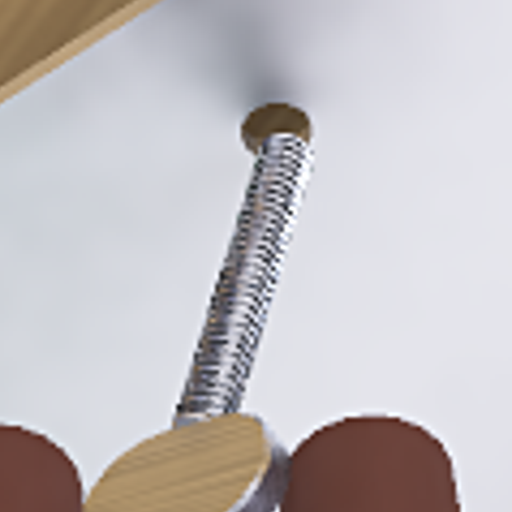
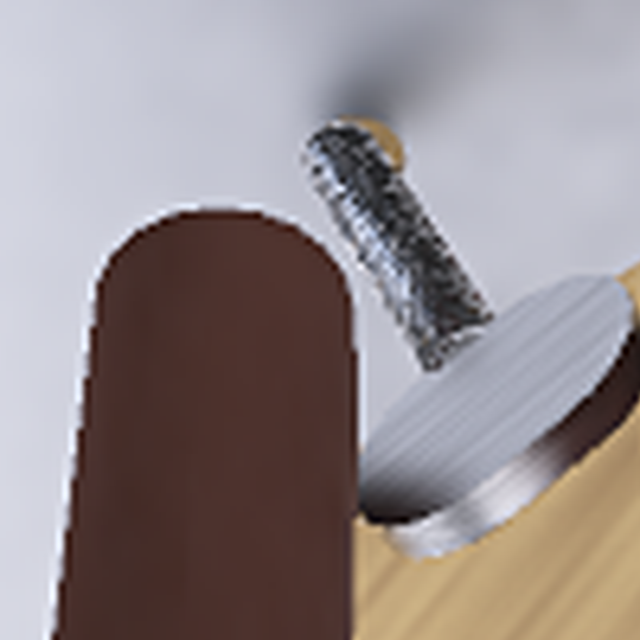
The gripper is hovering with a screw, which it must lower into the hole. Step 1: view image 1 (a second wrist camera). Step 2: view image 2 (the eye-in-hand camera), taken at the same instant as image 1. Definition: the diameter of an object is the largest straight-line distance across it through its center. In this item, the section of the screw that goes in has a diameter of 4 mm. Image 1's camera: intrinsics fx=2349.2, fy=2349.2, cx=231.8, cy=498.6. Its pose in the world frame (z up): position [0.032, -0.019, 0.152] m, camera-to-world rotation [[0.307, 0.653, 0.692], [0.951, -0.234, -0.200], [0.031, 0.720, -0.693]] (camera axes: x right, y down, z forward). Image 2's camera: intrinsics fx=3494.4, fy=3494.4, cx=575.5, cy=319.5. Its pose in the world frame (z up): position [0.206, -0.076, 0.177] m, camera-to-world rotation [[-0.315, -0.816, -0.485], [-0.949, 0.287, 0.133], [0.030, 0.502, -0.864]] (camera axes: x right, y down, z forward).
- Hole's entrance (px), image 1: (276, 131)
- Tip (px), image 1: (287, 153)
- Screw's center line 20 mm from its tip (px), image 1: (223, 360)
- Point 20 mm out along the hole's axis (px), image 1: (290, 321)
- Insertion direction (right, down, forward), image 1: [-0.03, -0.72, 0.69]
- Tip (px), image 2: (341, 155)
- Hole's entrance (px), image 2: (356, 160)
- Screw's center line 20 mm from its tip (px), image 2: (438, 311)
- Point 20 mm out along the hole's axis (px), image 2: (345, 361)
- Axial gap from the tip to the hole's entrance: 1 mm
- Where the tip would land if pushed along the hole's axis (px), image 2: (341, 144)
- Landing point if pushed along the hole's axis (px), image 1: (286, 142)

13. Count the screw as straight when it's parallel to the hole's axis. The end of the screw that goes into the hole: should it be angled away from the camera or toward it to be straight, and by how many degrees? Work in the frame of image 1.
Away from the camera, 5°

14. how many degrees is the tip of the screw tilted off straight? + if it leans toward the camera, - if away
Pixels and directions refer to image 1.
+5°

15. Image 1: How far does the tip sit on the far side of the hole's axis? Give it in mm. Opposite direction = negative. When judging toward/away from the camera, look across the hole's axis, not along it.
1

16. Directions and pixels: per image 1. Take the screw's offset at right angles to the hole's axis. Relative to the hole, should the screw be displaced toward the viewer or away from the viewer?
Toward the viewer

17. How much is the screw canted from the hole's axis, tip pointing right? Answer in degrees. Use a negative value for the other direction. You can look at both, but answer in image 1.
15

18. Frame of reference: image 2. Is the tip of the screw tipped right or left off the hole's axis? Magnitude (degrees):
14 degrees left
